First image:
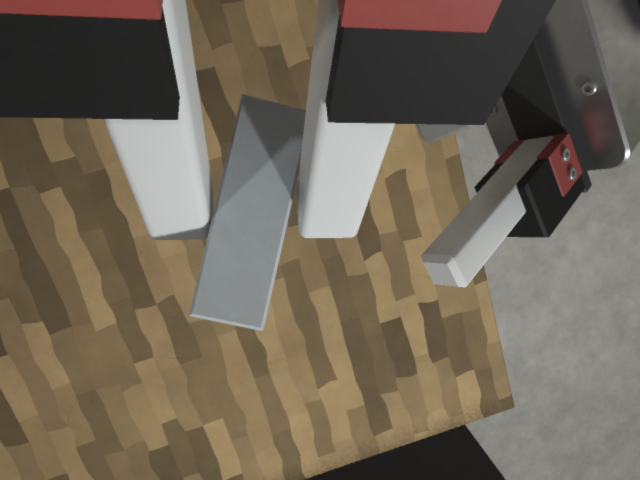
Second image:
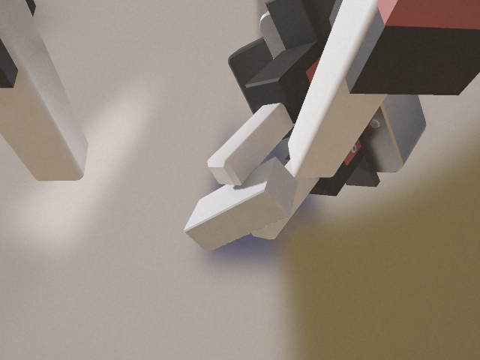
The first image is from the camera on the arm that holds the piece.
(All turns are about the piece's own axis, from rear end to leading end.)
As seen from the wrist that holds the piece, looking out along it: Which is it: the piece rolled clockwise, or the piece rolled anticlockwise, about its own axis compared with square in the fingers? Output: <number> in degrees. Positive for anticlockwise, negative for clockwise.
-14
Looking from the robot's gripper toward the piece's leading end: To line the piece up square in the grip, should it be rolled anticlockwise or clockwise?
Anticlockwise
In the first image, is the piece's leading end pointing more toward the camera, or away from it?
Away
